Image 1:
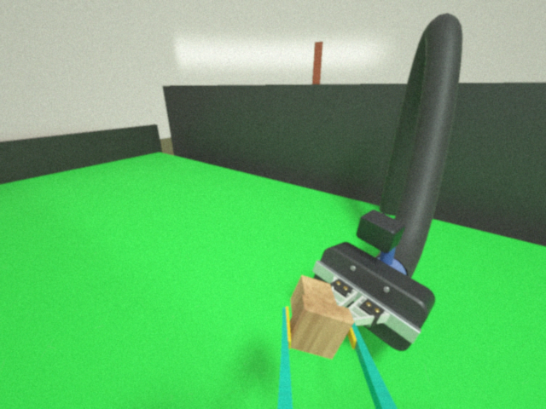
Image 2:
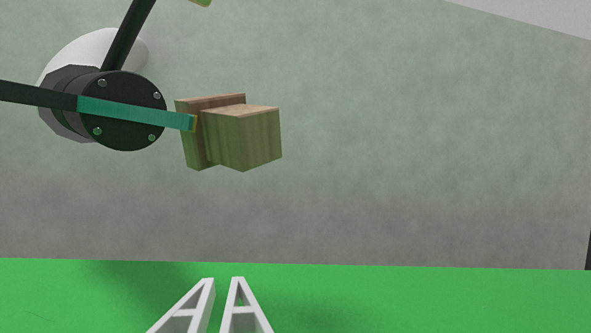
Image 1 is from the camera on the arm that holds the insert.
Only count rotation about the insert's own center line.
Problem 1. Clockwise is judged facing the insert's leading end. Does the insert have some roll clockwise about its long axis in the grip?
No
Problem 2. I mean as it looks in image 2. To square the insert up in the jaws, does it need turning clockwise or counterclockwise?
Clockwise
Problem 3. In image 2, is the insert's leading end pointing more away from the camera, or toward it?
Toward
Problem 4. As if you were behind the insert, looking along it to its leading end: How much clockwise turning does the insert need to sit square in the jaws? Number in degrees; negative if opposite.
-20
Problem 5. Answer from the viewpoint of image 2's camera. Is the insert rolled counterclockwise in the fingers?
Yes
